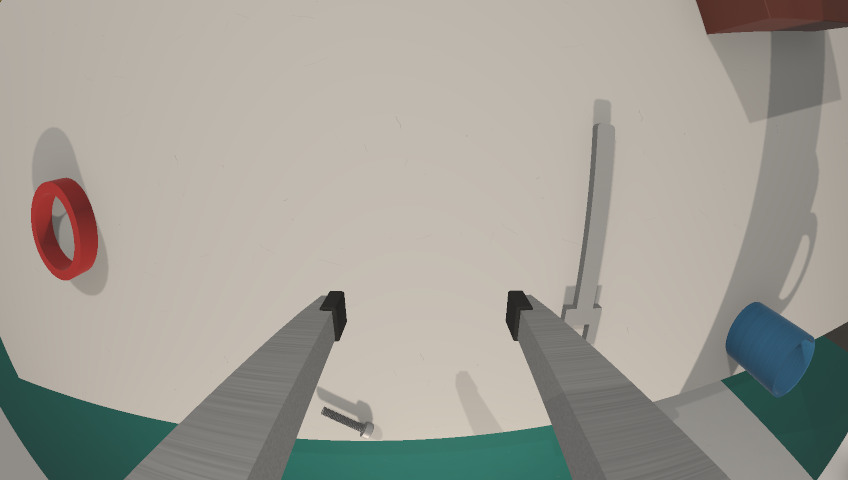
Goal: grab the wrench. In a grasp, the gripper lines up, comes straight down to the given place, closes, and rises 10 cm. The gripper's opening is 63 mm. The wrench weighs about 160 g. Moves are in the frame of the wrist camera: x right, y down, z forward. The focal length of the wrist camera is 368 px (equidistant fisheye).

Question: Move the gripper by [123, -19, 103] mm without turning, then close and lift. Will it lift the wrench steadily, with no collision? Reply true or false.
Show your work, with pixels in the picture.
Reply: Open fingertips: [557, 250] and [633, 249]
Their height above the table: 5 mm
Way in: clear.
The fingers overlap it by 3 mm from their tips.
Width at the pads: 13 mm
Once gripped, the pads press on it head-on.
Weight: about 160 g
Center of mass: [592, 251], 1 mm horizontally from the middle of where it's gripped
The pads can hold that.
Answer: true

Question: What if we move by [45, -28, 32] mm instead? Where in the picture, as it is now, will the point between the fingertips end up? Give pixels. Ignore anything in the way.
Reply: [519, 235]

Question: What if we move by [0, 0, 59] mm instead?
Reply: [425, 288]

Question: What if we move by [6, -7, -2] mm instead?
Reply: [443, 290]

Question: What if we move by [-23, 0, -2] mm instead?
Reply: [366, 308]
